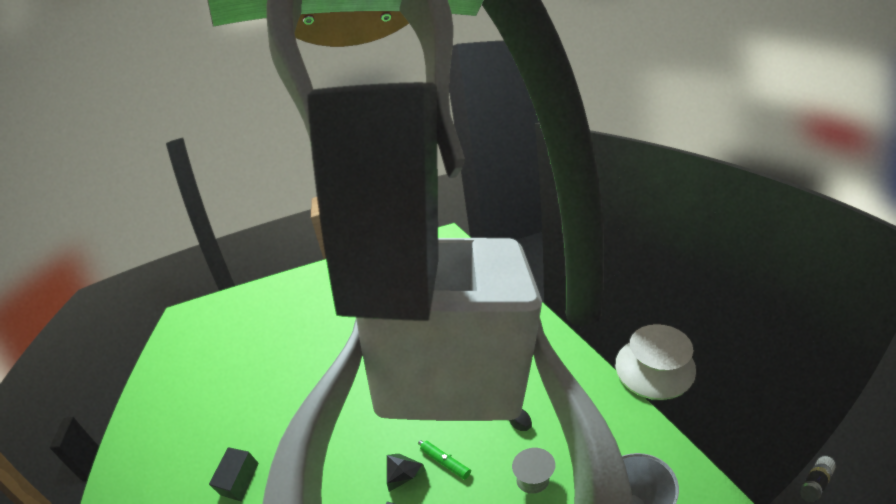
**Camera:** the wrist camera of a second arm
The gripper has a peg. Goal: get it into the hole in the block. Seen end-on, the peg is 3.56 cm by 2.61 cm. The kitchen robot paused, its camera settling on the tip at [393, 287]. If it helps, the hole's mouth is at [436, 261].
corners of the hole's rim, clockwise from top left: [405, 240], [472, 240], [477, 289], [392, 288]
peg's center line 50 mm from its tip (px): [382, 123]
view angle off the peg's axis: 59°
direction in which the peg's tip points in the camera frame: [0.00, 0.90, 0.44]
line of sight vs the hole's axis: 62°
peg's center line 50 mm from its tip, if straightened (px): [383, 123]
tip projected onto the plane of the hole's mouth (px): [393, 288]
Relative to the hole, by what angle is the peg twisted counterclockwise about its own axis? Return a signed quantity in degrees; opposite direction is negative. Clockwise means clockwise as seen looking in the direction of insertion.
-2
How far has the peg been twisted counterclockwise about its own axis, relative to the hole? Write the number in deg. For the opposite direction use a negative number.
-2
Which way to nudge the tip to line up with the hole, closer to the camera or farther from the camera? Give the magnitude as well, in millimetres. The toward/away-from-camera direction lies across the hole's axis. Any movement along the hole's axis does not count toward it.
farther, 16 mm
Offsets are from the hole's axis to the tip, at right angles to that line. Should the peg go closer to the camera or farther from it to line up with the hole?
Farther
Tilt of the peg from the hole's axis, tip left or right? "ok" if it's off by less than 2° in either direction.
ok
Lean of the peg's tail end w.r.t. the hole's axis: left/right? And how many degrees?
0°
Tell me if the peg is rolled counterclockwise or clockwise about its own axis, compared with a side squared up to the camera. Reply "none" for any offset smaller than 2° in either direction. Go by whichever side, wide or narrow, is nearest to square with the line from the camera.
clockwise
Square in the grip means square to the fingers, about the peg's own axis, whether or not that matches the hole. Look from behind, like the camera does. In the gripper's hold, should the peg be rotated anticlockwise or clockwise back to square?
It should be rotated anticlockwise by 26 degrees.
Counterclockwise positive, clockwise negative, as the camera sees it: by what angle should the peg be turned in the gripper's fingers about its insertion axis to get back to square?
26°
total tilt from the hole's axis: 0°
